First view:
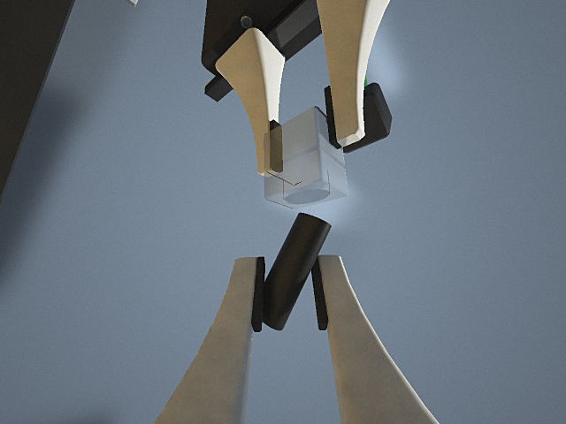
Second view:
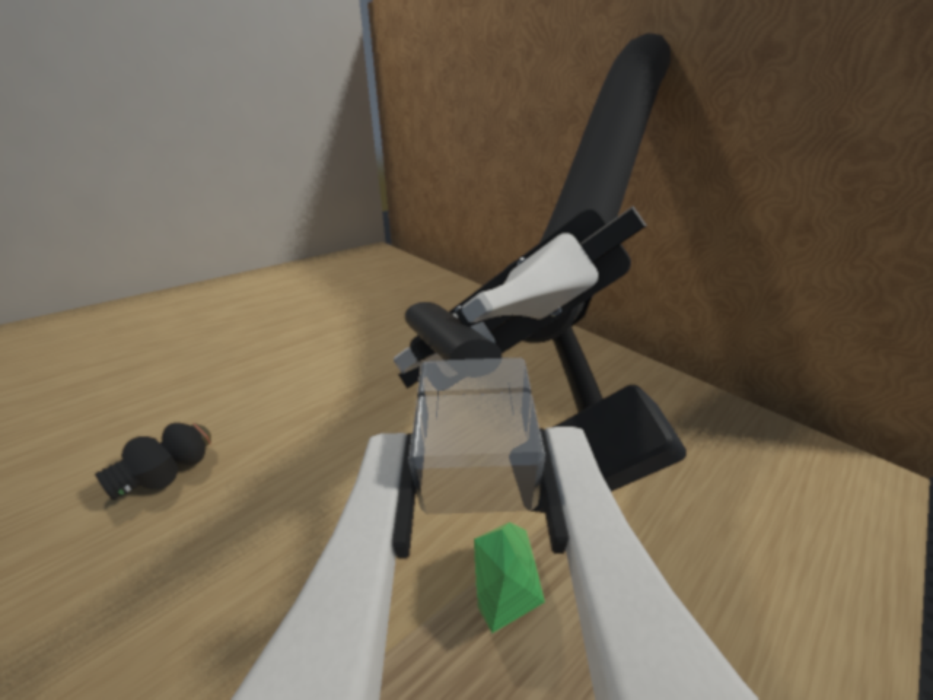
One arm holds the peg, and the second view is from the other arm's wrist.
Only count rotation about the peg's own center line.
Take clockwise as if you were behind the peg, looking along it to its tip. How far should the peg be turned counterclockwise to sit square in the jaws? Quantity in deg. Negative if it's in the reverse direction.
+27
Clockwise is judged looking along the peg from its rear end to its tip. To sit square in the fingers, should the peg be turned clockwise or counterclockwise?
Counterclockwise
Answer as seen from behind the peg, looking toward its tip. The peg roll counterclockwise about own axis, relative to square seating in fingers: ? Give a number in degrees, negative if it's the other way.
-27
